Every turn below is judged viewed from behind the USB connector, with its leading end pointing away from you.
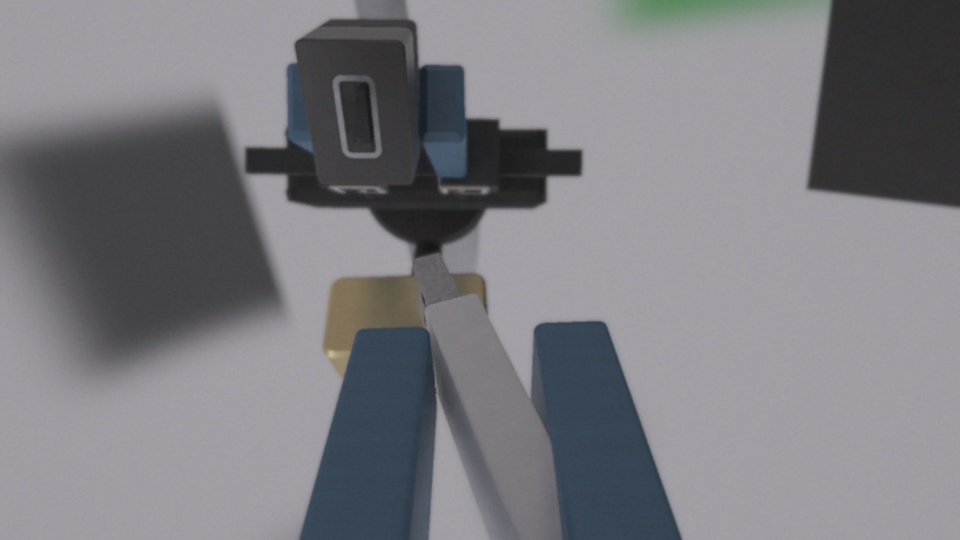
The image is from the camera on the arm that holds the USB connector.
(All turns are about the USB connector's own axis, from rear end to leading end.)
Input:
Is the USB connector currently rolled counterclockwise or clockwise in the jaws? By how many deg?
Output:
clockwise, 1.9 degrees
